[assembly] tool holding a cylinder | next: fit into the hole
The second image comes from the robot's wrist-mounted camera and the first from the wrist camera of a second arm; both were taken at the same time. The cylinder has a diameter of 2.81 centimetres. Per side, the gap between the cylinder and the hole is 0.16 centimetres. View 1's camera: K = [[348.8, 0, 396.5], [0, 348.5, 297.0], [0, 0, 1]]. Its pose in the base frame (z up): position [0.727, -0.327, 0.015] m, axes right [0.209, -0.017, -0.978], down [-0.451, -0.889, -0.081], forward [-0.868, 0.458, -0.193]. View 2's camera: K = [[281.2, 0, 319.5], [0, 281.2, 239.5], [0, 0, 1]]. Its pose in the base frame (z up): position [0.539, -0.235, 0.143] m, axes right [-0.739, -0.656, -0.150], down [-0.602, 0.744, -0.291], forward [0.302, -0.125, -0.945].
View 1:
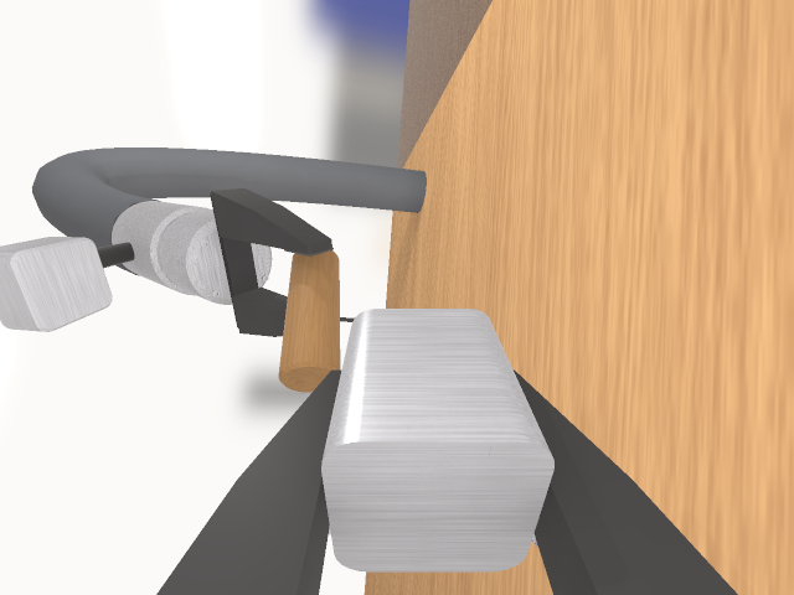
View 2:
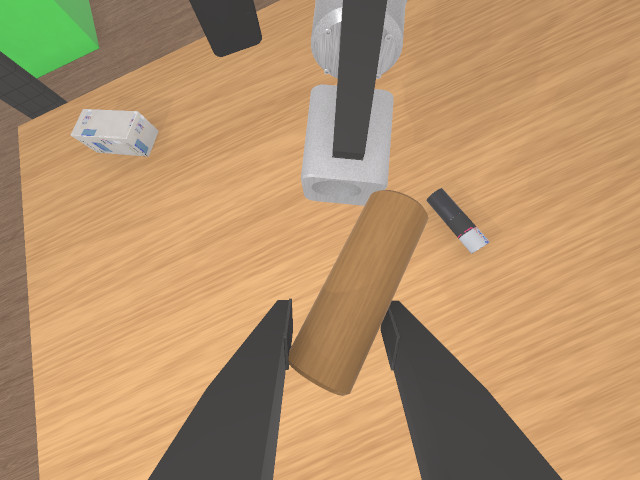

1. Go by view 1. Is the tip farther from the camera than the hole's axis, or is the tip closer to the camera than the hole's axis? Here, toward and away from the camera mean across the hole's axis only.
Farther
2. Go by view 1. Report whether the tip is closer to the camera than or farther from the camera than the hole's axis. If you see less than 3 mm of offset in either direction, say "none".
Farther
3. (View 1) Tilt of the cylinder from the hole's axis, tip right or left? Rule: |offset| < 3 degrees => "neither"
Right
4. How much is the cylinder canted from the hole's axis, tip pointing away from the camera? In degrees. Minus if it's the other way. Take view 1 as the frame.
21
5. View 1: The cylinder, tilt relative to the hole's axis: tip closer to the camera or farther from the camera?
Farther
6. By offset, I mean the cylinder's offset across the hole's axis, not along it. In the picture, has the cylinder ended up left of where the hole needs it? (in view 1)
Yes
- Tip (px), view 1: (309, 380)
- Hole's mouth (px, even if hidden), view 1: (404, 357)
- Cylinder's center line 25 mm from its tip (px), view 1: (312, 335)
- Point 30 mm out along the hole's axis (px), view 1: (403, 316)
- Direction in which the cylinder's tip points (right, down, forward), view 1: [0.11, 0.76, -0.64]
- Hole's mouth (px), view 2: (336, 189)
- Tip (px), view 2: (398, 206)
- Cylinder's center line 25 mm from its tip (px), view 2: (376, 253)
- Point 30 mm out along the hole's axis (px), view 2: (331, 237)
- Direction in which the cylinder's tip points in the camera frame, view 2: [0.47, -0.85, 0.24]
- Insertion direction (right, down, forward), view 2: [0.10, -0.98, 0.14]
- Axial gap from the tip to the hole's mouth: 19.7 mm
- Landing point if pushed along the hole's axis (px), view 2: (401, 165)
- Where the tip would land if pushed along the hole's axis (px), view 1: (299, 412)
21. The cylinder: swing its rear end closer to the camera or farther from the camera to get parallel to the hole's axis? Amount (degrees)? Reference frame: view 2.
10 degrees farther
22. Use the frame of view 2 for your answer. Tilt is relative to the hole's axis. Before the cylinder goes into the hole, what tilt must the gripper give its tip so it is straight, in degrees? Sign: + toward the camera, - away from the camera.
+10°
